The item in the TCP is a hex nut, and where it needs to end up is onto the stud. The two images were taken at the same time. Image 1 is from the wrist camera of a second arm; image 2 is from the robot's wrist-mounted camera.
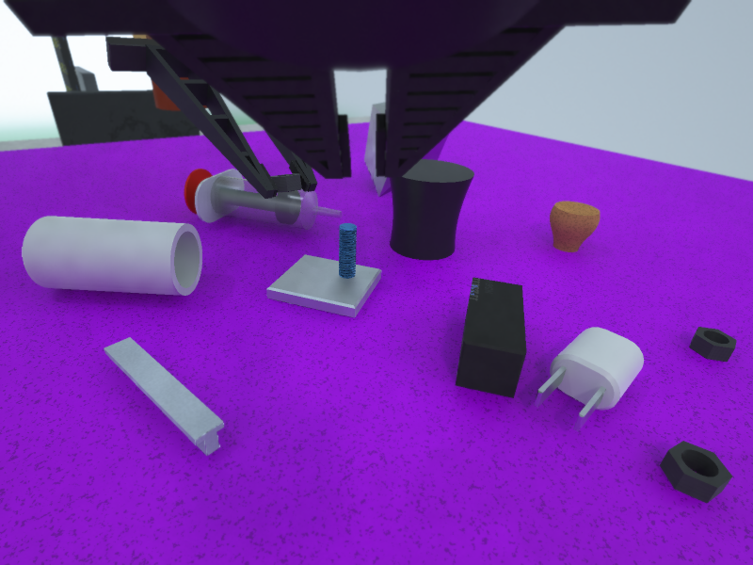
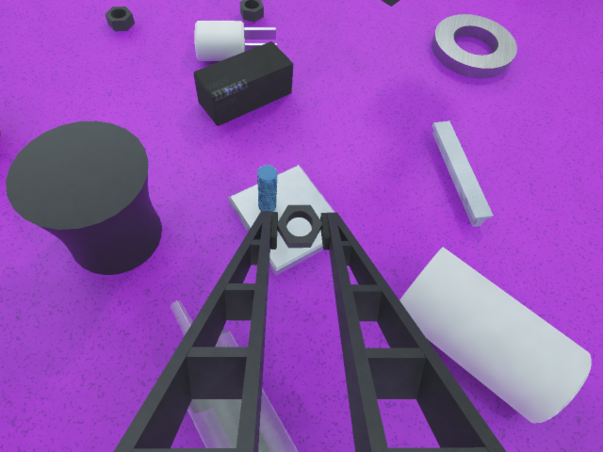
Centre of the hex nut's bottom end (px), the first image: (287, 190)
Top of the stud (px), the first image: (347, 226)
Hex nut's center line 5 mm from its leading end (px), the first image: (286, 179)
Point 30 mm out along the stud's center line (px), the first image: (349, 156)
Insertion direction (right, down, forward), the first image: [-0.05, 0.87, 0.49]
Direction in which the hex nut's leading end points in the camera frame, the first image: [0.08, 0.94, 0.32]
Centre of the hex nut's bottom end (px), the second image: (299, 229)
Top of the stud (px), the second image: (267, 172)
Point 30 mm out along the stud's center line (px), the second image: (267, 117)
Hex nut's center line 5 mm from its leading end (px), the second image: (299, 225)
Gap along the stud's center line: 9.6 mm
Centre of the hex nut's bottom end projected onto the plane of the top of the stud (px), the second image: (297, 243)
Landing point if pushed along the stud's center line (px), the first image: (288, 210)
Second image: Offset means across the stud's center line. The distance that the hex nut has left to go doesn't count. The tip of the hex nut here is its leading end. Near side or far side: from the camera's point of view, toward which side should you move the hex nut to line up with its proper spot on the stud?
Far side
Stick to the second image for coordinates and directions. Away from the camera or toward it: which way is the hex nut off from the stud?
toward
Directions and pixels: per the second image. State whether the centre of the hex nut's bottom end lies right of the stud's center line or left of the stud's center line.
Right
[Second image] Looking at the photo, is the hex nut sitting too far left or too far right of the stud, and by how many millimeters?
Too far right, 12.4 mm
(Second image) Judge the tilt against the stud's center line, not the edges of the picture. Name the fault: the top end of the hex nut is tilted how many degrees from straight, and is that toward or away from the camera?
13.3 degrees toward the camera
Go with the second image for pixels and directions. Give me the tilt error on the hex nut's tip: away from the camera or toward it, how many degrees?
Away from the camera, 13.3°
